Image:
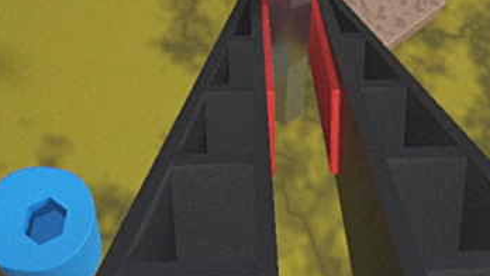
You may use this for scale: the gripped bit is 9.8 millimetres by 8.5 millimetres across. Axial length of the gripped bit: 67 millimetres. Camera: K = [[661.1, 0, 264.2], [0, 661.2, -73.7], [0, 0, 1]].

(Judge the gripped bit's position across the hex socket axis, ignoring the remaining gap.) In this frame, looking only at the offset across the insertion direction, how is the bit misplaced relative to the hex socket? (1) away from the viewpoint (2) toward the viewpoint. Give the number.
1
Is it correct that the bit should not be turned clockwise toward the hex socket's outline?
No
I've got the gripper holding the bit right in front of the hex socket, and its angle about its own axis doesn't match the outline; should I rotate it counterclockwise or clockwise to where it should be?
Rotate it 3° clockwise.
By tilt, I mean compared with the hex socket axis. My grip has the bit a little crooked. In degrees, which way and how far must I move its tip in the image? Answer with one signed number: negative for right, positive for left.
9°
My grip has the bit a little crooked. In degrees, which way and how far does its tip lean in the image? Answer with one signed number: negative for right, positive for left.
-9°
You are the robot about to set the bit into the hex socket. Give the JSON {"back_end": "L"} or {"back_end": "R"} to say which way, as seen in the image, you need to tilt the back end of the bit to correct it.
{"back_end": "R"}
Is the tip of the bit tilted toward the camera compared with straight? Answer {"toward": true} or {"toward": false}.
{"toward": true}
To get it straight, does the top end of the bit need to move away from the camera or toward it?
Toward
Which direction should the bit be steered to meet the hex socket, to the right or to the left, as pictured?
It should be steered to the left.
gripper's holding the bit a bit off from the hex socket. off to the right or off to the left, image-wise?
to the right
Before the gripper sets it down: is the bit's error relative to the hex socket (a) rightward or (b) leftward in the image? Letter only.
a
